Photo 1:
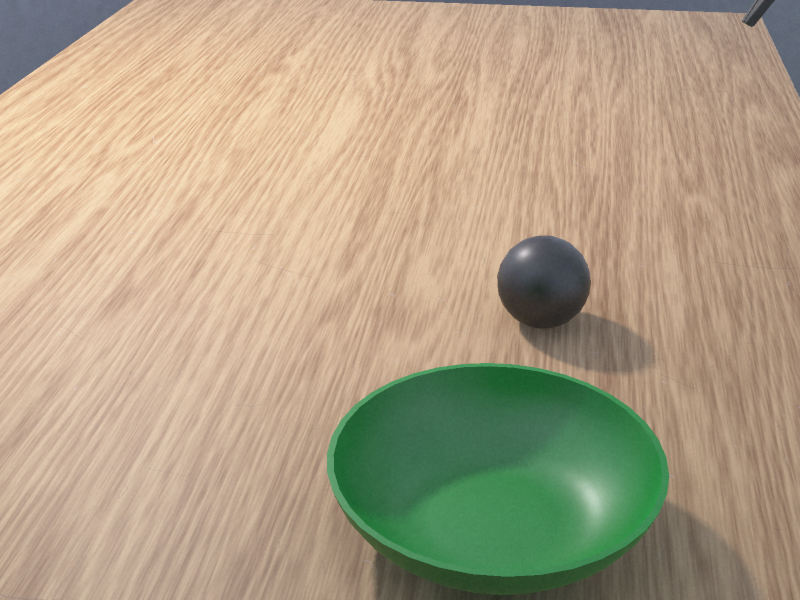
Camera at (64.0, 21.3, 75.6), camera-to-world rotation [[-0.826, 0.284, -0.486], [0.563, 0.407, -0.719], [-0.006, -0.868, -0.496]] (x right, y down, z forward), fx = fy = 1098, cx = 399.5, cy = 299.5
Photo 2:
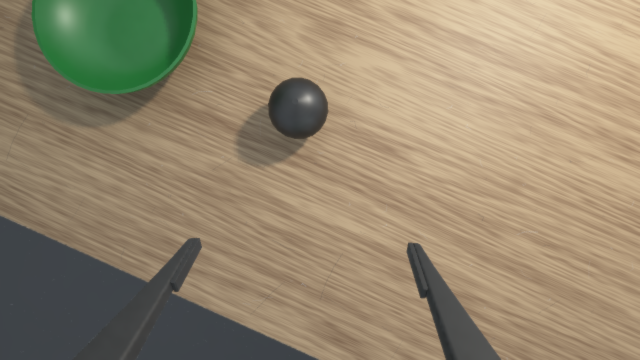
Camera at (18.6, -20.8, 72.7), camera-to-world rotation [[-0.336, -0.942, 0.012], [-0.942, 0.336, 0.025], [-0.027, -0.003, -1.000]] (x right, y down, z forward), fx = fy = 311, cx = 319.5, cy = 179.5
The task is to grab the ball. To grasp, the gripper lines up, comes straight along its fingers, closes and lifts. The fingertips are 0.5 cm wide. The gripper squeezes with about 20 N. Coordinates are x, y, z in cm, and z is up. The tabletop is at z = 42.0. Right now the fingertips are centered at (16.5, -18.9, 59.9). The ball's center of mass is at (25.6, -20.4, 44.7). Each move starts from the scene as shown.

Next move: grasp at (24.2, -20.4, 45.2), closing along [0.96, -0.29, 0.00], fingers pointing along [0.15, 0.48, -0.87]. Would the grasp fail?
No.

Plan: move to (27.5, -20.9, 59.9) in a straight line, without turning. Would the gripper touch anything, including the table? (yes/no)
no

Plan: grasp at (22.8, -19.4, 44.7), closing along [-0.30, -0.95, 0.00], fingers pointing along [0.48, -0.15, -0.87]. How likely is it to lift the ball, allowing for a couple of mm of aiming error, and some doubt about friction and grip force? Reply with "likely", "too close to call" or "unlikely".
unlikely

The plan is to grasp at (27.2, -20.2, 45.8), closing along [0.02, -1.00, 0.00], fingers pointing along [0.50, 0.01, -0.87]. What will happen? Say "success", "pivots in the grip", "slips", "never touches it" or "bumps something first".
slips

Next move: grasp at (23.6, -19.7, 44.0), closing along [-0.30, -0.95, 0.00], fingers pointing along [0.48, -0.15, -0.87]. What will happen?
A finger catches its edge, and pushes it aside.

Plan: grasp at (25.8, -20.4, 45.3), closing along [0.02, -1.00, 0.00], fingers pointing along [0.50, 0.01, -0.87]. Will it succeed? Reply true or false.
true
